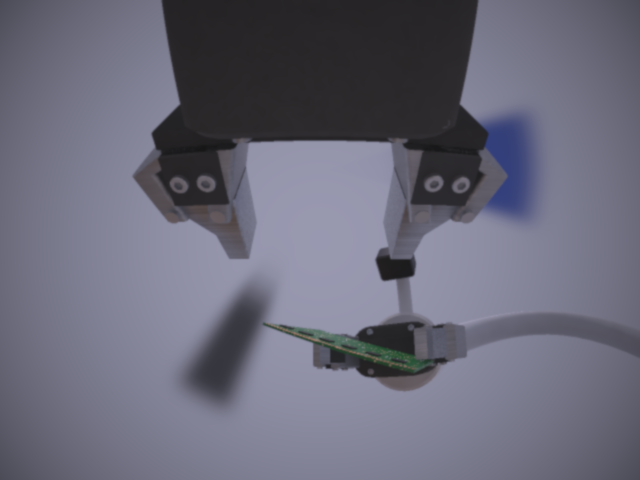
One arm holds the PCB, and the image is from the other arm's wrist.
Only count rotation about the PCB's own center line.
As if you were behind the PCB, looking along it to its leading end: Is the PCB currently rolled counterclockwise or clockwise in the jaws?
counterclockwise
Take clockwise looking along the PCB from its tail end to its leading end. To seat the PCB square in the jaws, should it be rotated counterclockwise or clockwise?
clockwise
